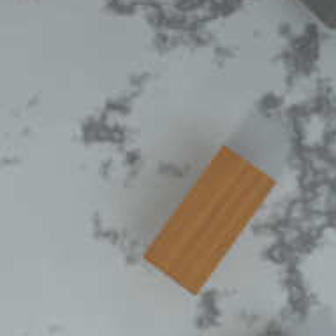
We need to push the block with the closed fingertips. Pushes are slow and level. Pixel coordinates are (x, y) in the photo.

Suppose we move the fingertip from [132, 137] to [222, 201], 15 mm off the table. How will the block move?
It slides, and turns clockwise by about 35° (seen from above).
